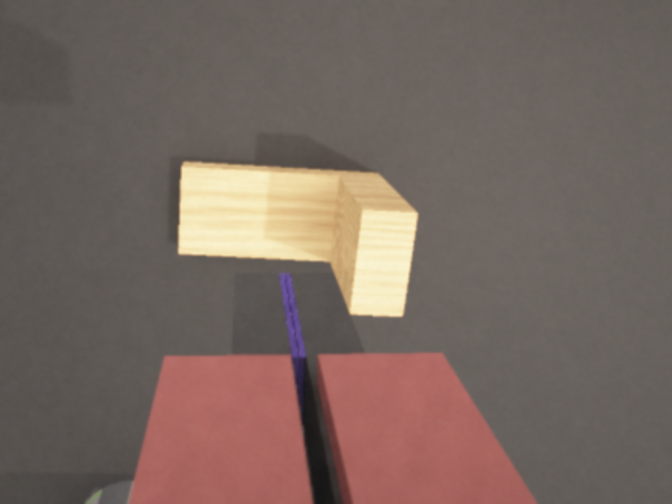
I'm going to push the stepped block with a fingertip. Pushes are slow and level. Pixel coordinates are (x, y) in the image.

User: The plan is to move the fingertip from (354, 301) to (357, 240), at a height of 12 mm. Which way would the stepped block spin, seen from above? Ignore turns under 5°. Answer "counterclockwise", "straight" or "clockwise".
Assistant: counterclockwise
